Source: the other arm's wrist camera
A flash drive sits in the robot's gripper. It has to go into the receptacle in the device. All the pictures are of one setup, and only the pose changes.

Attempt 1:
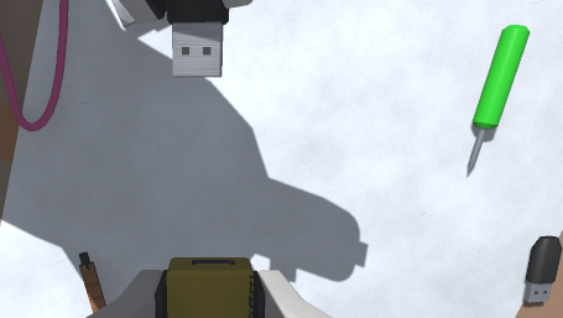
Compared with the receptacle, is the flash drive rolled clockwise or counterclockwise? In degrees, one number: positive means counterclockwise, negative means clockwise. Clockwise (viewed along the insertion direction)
-8
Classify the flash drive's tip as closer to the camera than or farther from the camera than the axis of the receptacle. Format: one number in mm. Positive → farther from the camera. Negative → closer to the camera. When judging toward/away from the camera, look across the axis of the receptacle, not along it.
-0.2
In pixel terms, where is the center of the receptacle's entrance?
(213, 262)

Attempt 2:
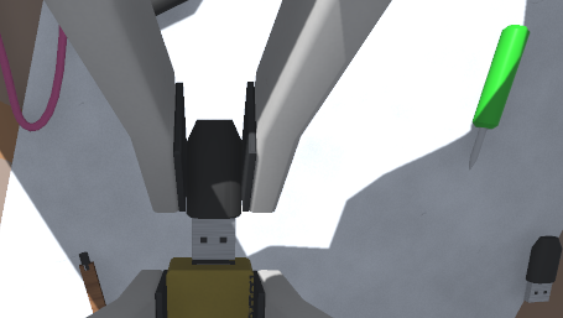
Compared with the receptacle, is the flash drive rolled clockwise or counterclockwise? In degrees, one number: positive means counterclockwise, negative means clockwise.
0
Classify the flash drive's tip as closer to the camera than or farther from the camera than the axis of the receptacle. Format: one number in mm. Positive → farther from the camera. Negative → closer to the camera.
0.0
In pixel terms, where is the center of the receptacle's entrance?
(213, 262)

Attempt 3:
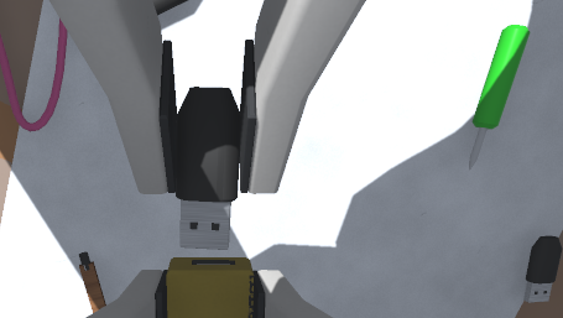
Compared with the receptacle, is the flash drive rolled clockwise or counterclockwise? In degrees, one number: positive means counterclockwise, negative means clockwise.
-5
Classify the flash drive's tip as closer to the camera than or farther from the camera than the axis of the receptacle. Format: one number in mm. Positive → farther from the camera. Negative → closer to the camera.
-15.1
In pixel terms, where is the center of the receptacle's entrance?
(213, 262)

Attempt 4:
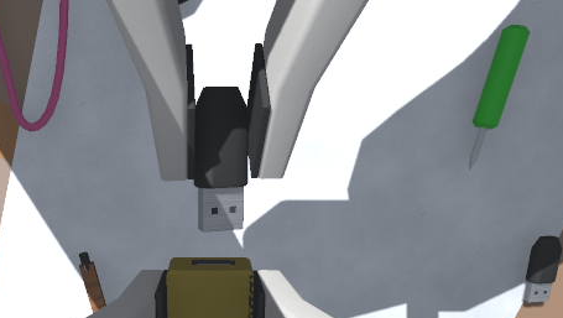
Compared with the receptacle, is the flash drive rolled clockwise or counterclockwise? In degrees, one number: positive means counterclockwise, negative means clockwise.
20
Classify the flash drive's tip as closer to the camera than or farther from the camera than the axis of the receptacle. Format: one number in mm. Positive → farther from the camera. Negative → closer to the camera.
1.7
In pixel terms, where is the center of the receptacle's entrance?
(213, 262)

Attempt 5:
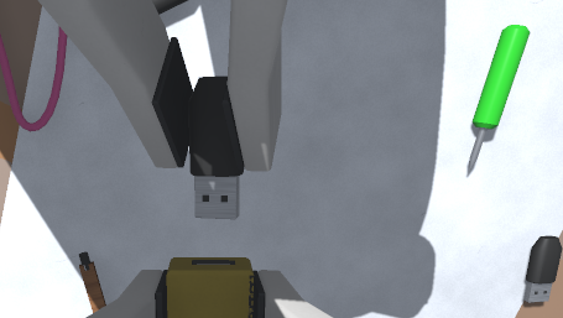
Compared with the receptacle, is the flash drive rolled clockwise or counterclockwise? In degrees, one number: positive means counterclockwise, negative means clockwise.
-16
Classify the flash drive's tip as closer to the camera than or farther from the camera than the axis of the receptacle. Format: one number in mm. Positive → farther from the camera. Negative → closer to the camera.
5.8
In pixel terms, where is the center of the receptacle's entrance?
(213, 262)

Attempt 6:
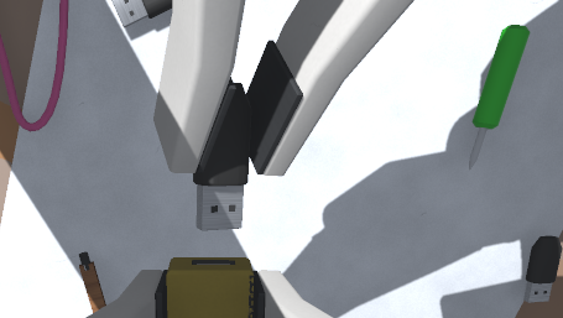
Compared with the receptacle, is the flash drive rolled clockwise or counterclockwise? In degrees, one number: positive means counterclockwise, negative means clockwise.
24
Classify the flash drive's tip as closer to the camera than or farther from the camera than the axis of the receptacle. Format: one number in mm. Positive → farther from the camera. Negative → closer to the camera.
-0.8
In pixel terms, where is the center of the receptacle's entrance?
(213, 262)

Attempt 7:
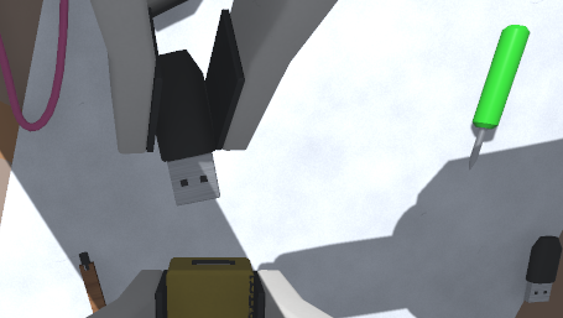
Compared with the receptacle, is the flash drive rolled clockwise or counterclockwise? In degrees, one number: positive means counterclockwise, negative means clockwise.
-1
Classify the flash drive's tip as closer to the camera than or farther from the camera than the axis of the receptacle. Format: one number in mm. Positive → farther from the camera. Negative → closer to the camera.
0.1
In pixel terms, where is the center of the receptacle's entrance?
(213, 262)

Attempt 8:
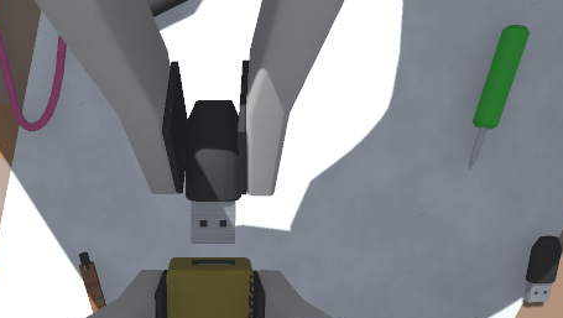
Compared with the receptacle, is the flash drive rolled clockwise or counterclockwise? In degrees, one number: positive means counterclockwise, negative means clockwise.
0
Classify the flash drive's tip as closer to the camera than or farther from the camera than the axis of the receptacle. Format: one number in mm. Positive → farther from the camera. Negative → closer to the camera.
0.1
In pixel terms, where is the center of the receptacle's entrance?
(213, 262)
